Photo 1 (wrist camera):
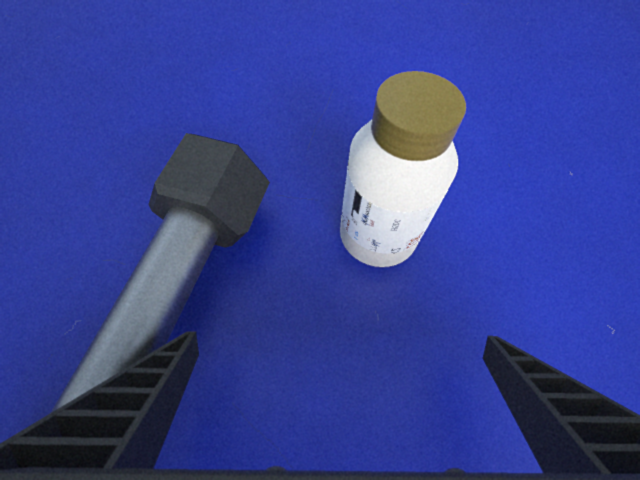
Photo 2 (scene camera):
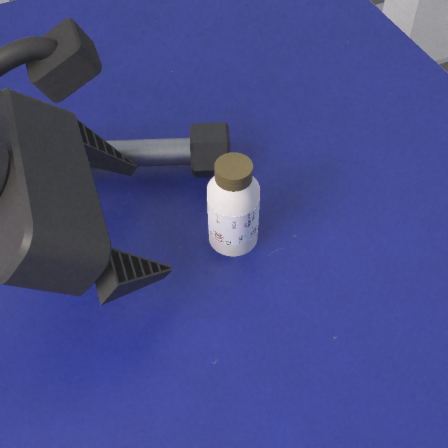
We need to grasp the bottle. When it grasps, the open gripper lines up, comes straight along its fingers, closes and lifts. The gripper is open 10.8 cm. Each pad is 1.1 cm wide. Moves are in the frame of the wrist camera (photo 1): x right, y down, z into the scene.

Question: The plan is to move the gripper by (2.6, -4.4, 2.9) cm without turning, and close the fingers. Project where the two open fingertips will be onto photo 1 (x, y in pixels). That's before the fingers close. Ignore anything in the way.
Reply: (275, 227) and (512, 231)

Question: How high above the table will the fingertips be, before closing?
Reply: 2.0 cm

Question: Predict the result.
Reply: It's held firmly, and lifts cleanly.
